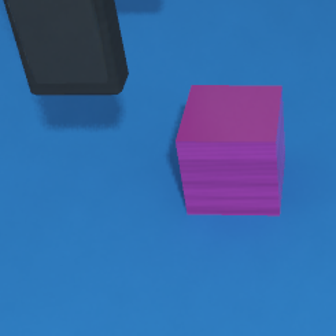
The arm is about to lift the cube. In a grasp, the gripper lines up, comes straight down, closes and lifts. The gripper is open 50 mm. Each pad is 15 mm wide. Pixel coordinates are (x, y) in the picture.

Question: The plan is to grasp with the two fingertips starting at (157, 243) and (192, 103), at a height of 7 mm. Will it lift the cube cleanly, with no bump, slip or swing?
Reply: Yes
